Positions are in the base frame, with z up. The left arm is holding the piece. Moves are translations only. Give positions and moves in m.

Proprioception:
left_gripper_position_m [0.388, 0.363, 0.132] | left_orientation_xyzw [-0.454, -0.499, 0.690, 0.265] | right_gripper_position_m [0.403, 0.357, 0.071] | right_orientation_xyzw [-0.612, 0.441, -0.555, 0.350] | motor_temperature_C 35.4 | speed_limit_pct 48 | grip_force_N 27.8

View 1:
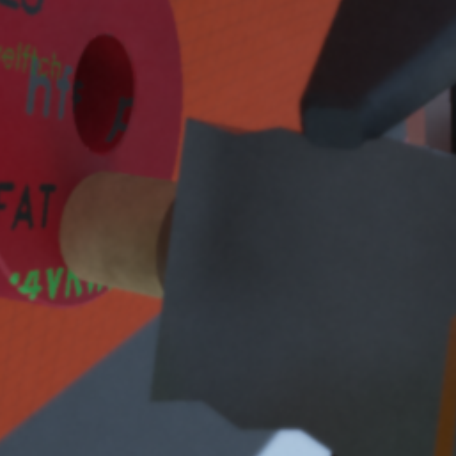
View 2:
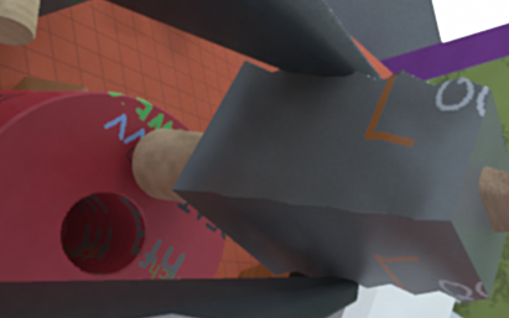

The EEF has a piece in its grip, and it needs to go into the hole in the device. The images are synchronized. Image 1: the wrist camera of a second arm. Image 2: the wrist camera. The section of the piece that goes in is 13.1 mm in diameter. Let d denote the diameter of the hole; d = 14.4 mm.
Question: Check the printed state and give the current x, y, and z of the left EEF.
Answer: [0.388, 0.363, 0.132]

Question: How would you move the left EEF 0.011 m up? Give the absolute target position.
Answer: [0.388, 0.363, 0.143]
